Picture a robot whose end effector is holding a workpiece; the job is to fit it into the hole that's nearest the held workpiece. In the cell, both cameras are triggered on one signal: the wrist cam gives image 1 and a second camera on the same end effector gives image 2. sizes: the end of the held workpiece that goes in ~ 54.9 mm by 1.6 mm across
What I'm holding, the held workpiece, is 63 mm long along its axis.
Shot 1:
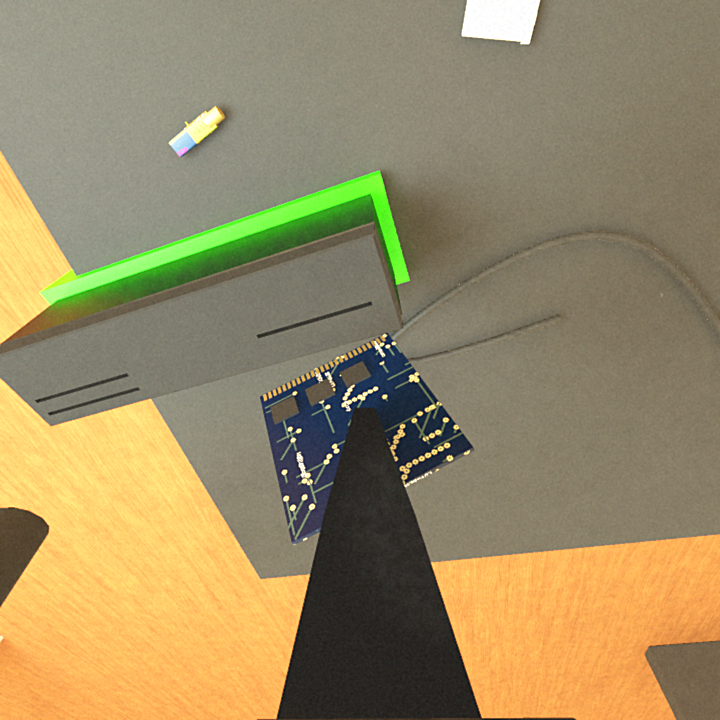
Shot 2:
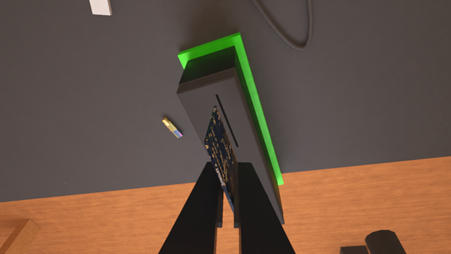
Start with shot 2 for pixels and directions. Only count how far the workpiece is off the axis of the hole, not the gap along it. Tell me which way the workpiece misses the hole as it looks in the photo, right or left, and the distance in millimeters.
Right, 1.2 millimeters
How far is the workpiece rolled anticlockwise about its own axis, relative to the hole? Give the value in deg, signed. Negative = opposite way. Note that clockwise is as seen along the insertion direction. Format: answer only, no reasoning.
1.6
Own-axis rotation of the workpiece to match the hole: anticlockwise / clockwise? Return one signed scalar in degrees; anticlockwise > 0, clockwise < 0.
-1.6
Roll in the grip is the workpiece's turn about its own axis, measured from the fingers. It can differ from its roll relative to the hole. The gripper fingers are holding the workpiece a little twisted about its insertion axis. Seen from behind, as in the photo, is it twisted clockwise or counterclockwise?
Counterclockwise
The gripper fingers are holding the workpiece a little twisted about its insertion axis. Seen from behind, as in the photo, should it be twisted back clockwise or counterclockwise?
Clockwise
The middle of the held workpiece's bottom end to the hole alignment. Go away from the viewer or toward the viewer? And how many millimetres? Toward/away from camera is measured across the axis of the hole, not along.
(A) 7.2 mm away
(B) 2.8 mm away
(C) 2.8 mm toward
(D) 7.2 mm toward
A
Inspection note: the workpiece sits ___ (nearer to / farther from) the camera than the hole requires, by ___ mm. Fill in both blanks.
Nearer to, 7.2 mm
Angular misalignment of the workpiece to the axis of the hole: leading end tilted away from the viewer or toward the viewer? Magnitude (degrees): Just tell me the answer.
Away, 18.3 degrees
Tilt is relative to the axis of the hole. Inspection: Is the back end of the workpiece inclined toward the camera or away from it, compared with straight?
The back end is inclined 18.3° toward the camera.
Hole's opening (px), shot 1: [313, 320]
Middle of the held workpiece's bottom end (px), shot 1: [324, 365]
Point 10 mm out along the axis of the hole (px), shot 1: [311, 332]
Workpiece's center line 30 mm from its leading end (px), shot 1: [347, 416]
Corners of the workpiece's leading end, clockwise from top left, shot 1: [261, 395], [385, 333], [386, 336], [263, 398]
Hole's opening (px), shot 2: [227, 122]
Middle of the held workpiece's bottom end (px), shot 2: [229, 142]
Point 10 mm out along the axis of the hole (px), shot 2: [227, 130]
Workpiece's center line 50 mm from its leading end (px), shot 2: [227, 180]
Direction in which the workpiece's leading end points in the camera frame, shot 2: [0.03, -0.32, 0.95]
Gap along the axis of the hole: 32.6 mm
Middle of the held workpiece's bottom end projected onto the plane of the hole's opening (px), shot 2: [229, 115]
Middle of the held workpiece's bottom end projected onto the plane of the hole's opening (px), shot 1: [329, 323]
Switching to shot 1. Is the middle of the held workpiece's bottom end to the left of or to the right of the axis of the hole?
Right
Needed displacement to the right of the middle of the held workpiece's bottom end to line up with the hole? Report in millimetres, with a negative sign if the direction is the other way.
-7.3
